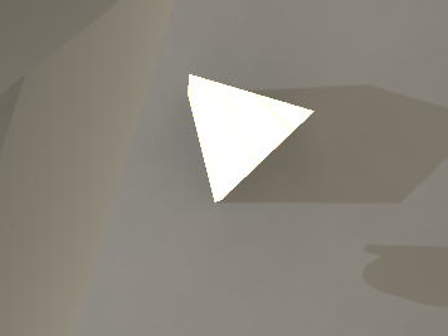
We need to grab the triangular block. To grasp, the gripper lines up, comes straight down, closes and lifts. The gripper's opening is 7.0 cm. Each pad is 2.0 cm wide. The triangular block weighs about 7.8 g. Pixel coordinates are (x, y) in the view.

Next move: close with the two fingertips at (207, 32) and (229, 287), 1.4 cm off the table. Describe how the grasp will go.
It's held firmly, and lifts cleanly.
